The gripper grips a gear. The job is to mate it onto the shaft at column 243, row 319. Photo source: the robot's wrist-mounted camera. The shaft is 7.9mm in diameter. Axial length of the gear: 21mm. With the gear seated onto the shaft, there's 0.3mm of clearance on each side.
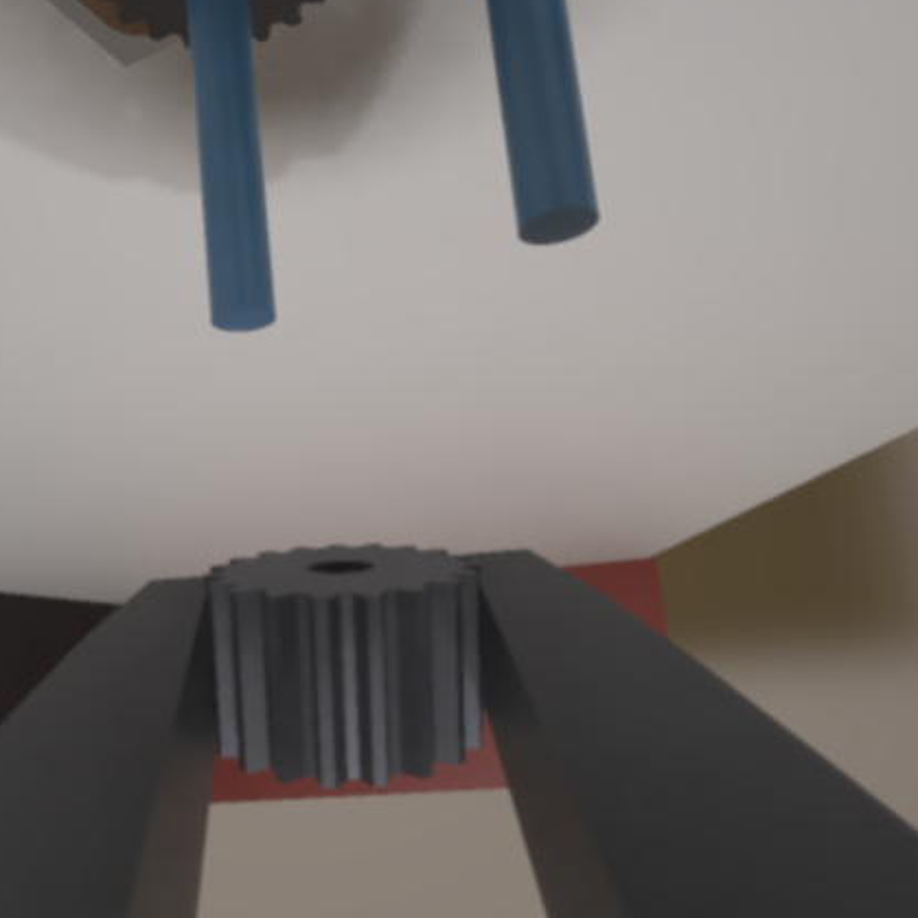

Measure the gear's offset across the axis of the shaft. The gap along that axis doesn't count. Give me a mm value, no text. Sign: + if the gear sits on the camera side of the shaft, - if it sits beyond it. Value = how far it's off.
-9

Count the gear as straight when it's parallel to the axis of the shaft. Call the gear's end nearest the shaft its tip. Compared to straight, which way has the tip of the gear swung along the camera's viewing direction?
Toward the camera

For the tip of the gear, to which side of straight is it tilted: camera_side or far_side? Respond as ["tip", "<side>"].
["tip", "camera_side"]

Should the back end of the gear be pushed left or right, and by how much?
Right, 2°

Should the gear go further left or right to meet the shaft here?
left
